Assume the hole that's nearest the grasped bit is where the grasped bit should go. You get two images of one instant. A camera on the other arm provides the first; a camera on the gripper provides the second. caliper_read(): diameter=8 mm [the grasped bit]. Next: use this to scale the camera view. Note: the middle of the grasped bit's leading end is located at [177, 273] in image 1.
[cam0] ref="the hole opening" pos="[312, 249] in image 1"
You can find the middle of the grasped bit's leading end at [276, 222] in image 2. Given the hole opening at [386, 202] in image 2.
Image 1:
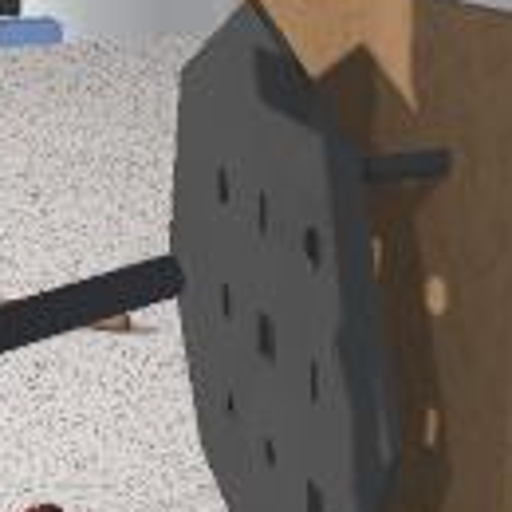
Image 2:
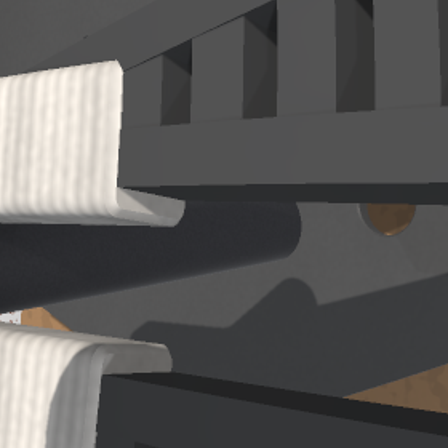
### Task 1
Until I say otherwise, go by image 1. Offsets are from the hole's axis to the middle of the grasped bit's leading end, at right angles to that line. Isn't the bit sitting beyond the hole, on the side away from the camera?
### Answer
No

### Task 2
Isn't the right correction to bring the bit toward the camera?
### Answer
No

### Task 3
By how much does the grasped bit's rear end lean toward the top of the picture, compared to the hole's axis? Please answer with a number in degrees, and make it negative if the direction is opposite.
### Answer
-9

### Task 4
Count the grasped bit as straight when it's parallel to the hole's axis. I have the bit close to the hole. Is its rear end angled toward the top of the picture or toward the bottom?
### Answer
Bottom

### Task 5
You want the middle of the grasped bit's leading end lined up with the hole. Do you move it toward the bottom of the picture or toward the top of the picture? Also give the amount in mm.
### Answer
Up, 1 mm

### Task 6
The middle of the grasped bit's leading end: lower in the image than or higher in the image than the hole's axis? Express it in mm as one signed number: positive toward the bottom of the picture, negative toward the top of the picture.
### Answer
1

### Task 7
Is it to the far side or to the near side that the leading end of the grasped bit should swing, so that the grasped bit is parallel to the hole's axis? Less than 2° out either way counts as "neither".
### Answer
Near side

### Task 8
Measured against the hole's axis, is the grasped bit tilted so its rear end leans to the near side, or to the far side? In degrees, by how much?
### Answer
Near side, 5°
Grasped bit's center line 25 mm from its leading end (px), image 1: [46, 314]
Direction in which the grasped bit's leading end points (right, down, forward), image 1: [0.87, -0.34, 0.36]
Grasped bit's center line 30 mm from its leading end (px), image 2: [49, 257]
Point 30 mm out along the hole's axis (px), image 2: [265, 185]
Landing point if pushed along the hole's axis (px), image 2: [385, 231]
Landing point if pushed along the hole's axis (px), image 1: [320, 254]
